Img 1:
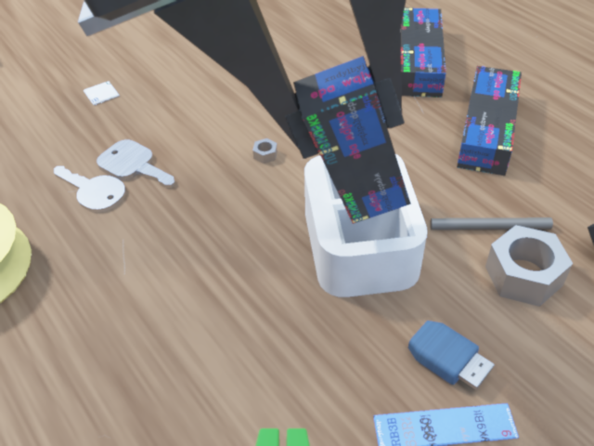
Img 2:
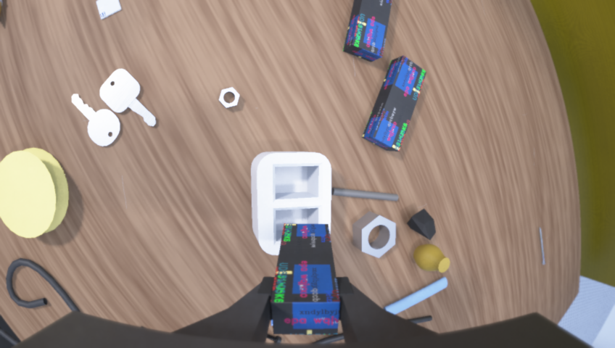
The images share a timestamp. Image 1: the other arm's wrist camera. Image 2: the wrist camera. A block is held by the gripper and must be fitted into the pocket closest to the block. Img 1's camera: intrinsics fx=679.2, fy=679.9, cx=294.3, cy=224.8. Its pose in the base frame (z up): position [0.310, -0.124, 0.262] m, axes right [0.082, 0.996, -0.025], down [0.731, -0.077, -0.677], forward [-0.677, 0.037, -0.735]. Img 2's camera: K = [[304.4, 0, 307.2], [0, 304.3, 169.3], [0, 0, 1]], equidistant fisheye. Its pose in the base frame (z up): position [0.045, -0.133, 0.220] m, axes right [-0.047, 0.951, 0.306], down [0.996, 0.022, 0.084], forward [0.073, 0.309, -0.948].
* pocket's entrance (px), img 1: (373, 220)
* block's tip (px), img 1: (376, 197)
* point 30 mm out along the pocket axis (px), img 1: (377, 172)
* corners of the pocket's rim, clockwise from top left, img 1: (337, 207), (399, 200), (410, 233), (345, 240)
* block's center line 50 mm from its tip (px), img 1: (350, 130)
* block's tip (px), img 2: (306, 236)
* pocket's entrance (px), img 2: (298, 225)
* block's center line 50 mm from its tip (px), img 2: (305, 283)
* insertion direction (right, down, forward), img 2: [-0.31, -0.08, 0.95]
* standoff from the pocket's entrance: 17 mm
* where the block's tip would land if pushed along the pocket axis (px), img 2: (298, 229)
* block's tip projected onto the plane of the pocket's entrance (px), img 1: (374, 224)

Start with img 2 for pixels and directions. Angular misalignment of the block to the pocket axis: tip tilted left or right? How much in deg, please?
right, 18°

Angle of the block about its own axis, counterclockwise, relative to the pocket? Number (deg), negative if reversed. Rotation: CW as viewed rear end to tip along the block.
2

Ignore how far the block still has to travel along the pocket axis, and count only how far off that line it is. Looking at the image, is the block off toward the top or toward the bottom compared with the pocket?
It's off toward the bottom of the image.

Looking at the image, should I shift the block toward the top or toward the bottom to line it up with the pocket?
Shift it toward the top of the image.

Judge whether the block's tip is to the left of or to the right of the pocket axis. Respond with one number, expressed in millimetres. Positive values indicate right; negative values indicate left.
0

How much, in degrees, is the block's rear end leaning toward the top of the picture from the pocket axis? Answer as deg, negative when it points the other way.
-9

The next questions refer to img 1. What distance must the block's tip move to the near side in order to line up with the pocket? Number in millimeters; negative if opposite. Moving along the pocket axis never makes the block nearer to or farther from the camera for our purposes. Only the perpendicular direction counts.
-3

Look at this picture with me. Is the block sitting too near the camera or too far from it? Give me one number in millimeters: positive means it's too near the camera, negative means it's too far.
+3 mm
